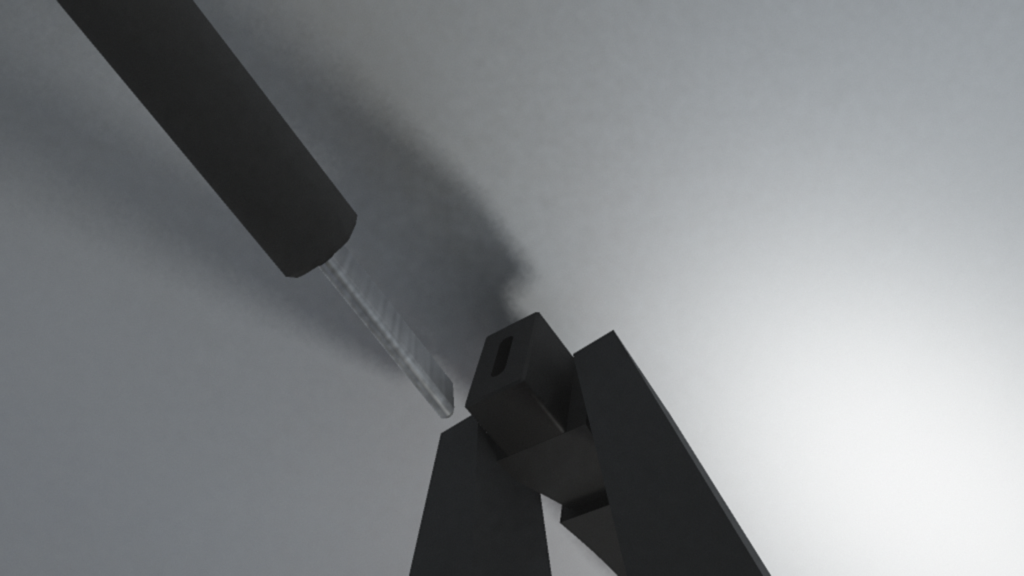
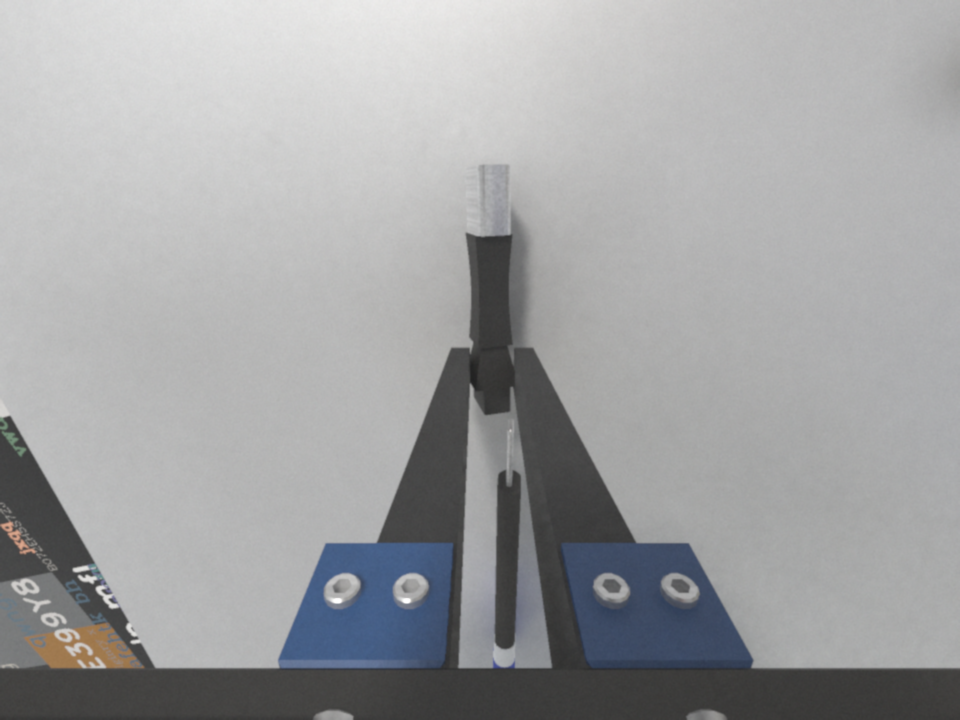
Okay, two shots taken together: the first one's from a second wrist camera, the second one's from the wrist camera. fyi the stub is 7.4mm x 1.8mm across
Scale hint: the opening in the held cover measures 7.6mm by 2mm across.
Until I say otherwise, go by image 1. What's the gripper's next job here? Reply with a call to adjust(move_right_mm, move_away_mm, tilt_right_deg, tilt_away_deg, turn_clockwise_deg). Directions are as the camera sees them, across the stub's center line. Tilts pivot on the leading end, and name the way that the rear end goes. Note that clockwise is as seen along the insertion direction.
adjust(-7.8, -6.3, -2, -2, 19)

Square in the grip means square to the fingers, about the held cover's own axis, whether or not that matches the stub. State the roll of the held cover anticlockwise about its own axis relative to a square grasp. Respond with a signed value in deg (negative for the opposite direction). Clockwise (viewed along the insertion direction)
15

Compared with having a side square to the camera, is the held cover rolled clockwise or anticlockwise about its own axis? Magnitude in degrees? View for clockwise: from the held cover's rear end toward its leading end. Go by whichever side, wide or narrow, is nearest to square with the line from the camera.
Anticlockwise, 30 degrees
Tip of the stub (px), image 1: (449, 402)
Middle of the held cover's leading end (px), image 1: (502, 355)
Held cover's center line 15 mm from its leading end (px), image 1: (572, 442)
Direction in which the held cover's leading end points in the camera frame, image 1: [-0.57, -0.75, -0.34]
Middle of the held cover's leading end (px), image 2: (491, 404)
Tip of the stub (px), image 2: (510, 423)
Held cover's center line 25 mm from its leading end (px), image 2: (490, 327)
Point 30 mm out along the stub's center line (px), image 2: (513, 328)
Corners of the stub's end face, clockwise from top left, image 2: (509, 418), (512, 418), (512, 429), (509, 429)
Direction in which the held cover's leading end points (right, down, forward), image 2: [0.03, 0.94, 0.35]
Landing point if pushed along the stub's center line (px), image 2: (491, 410)
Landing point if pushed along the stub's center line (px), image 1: (492, 342)

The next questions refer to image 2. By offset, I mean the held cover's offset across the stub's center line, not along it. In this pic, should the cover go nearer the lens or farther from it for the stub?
Nearer
